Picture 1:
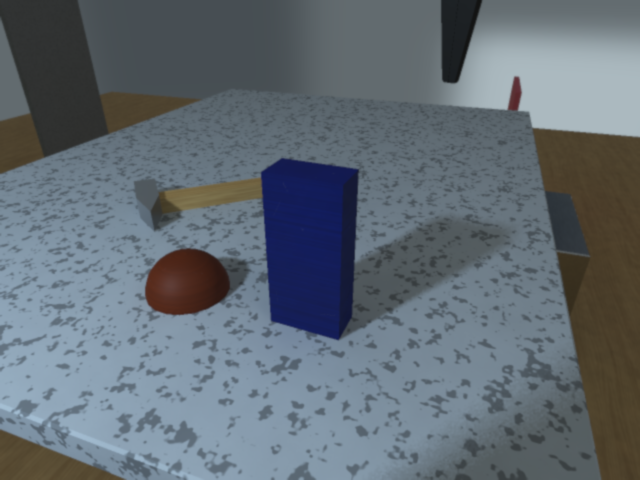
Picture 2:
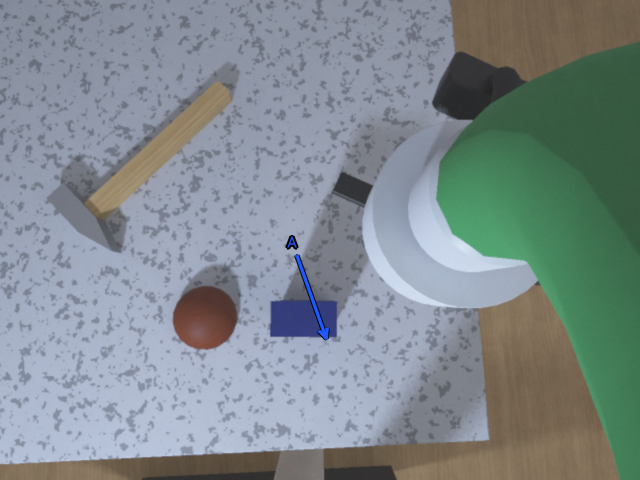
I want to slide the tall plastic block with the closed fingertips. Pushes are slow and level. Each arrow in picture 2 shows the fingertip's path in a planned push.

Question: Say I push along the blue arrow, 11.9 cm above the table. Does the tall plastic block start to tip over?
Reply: Yes
